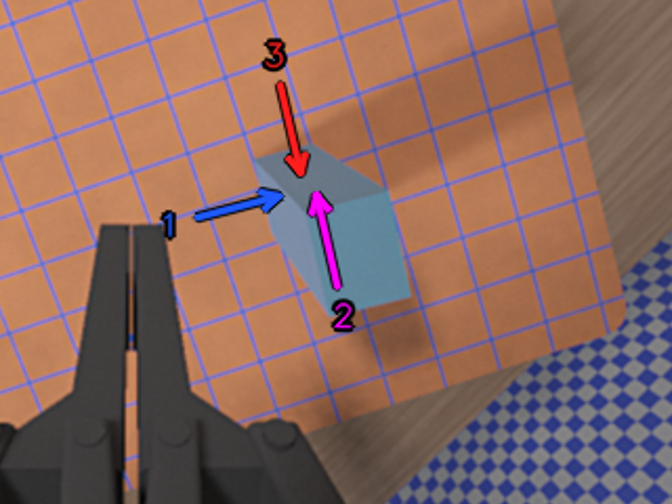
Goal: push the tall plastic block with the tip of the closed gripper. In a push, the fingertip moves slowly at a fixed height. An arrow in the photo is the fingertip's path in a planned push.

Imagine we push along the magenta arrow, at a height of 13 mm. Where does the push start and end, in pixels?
From [337, 286] to [316, 195]

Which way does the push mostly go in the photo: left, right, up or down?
up

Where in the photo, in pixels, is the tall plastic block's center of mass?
[319, 216]

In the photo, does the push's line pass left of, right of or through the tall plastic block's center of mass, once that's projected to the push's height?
Right of it

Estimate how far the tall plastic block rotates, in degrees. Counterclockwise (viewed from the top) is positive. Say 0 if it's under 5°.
19
